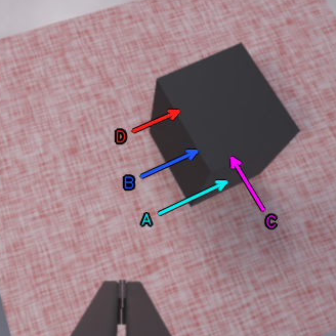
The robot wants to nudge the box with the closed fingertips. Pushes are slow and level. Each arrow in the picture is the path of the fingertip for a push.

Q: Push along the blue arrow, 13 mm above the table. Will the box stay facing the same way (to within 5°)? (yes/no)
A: yes
